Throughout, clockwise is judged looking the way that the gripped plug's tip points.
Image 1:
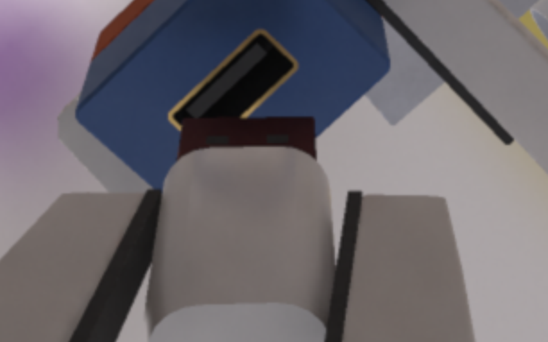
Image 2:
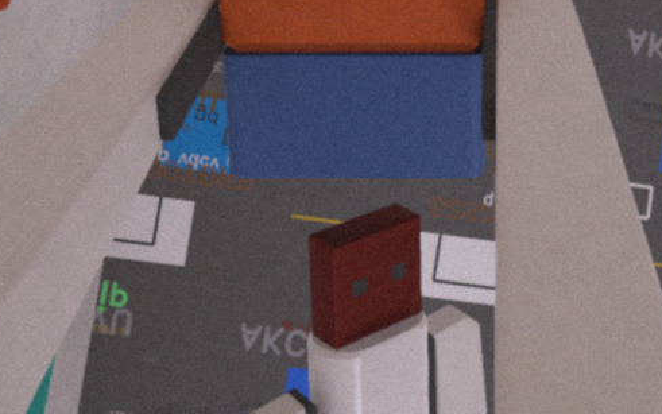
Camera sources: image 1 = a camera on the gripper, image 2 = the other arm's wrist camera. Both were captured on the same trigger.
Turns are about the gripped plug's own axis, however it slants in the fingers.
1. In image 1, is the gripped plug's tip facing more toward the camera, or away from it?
Away
